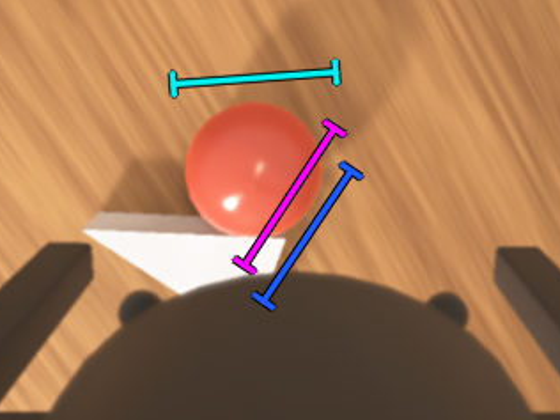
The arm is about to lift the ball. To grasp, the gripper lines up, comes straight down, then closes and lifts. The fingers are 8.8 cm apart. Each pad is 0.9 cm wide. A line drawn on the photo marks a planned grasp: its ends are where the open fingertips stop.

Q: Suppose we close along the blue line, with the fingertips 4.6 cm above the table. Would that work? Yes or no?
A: No
